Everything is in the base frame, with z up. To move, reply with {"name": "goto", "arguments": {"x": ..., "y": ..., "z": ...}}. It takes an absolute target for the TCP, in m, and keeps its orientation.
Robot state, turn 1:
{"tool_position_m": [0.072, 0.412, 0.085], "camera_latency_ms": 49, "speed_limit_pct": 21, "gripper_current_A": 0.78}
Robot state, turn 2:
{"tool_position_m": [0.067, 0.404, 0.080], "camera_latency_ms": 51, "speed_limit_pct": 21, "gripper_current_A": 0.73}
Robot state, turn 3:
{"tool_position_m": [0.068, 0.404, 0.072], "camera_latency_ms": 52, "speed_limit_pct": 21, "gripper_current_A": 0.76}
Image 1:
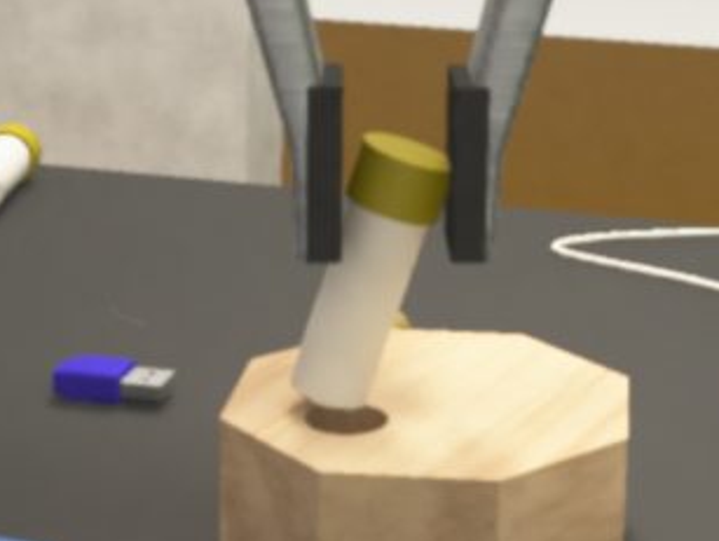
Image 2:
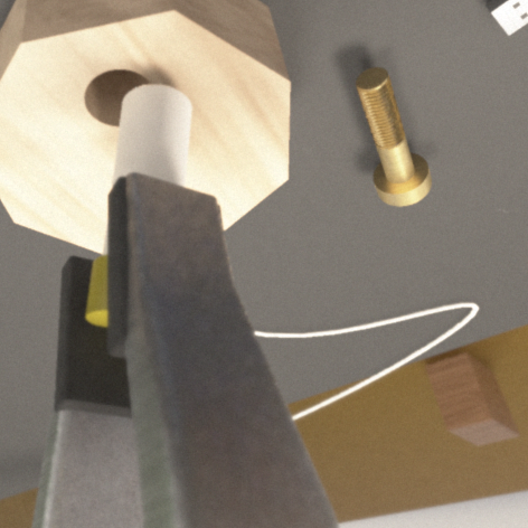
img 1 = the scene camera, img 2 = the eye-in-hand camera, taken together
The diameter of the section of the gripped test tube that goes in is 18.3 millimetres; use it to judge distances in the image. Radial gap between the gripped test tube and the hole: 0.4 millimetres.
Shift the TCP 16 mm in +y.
{"name": "goto", "arguments": {"x": 0.068, "y": 0.420, "z": 0.072}}

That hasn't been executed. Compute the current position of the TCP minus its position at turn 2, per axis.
[0.001, 0.000, -0.008]

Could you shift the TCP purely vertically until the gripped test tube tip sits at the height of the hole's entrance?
{"name": "goto", "arguments": {"x": 0.068, "y": 0.404, "z": 0.069}}
